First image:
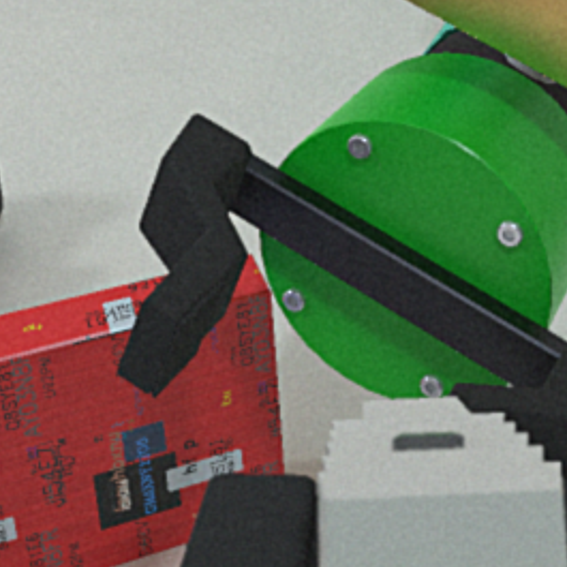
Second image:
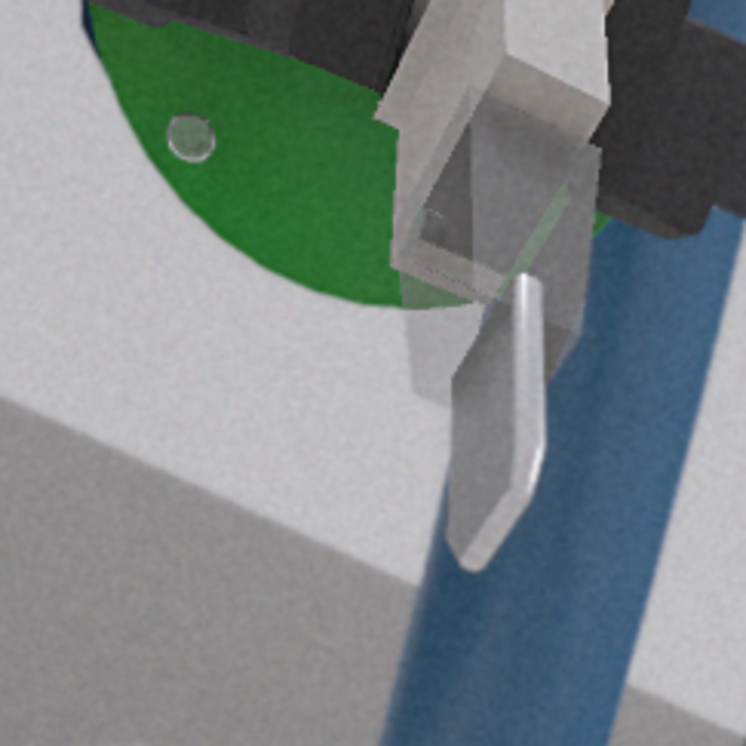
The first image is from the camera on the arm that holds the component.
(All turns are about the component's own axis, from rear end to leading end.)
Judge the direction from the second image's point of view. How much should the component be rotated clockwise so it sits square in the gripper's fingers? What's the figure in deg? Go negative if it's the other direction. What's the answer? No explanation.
-3.3
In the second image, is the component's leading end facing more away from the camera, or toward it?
Toward
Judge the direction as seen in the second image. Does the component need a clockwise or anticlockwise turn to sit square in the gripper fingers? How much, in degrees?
Anticlockwise, 3.3 degrees
